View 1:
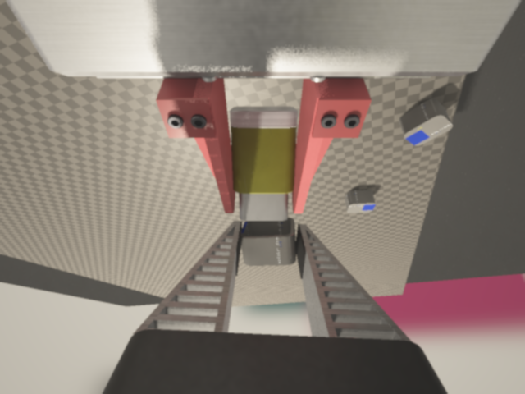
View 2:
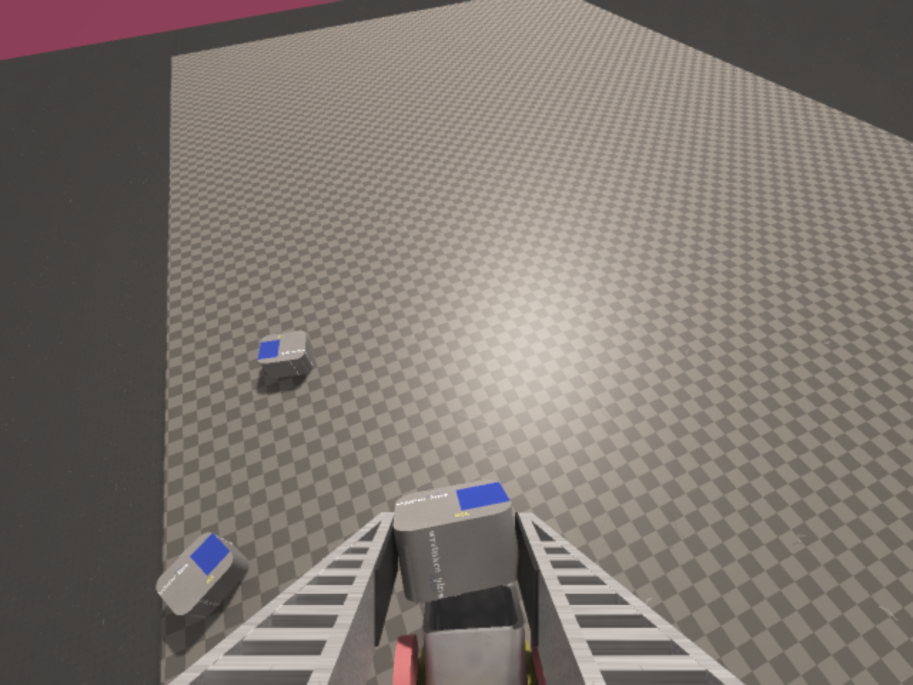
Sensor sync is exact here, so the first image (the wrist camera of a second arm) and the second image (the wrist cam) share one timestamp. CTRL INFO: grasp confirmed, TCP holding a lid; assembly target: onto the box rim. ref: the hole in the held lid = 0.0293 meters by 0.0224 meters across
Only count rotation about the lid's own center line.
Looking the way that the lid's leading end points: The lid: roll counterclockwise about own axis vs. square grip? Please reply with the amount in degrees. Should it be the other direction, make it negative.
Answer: 6
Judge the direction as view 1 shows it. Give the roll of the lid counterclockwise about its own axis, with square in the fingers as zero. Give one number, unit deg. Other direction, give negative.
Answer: -6
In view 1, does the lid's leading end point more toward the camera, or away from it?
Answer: toward
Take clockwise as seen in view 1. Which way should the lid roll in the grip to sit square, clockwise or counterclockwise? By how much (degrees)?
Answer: 6 degrees counterclockwise
